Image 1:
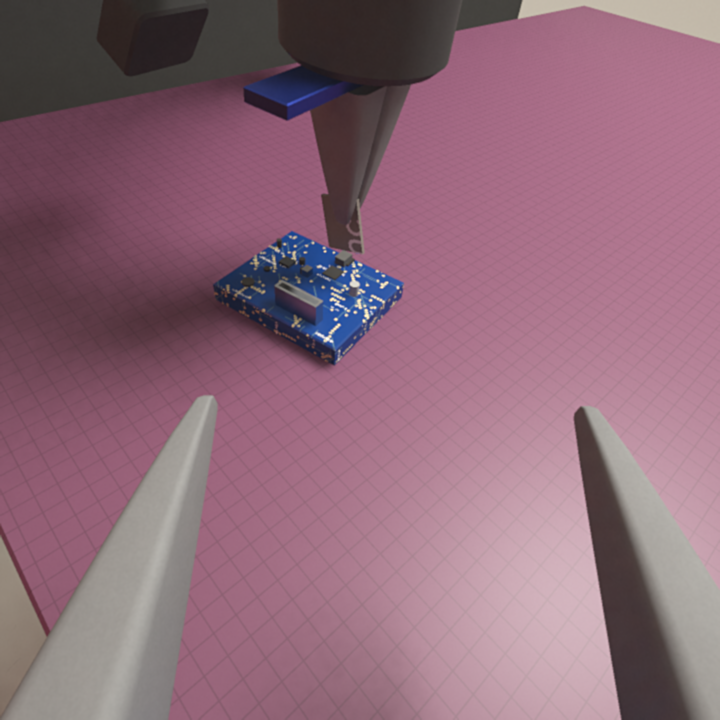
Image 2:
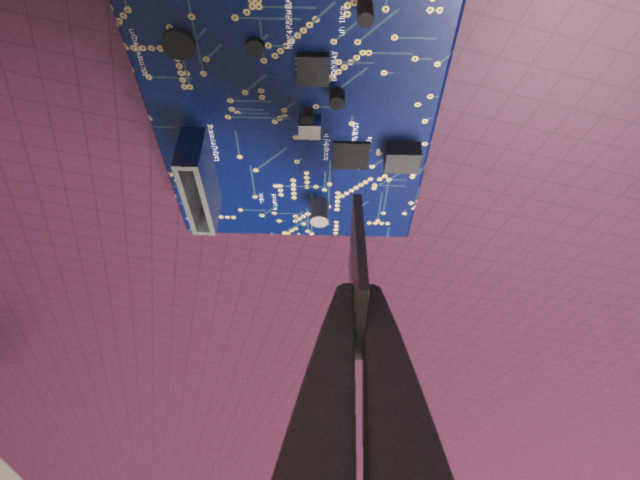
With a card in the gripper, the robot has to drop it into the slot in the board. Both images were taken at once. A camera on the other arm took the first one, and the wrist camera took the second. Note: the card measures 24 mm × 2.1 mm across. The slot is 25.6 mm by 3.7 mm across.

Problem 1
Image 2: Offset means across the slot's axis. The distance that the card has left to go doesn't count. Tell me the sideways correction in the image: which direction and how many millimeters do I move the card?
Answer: Left, 42 mm

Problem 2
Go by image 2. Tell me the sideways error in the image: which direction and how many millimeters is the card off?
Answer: Right, 42 mm

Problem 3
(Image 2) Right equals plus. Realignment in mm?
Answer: -42 mm

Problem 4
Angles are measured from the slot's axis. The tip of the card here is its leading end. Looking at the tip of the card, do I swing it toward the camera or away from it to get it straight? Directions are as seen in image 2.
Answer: Toward

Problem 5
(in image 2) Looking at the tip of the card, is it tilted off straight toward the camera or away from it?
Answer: Away

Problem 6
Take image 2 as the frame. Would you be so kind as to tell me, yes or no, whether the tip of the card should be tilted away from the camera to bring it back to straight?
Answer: No
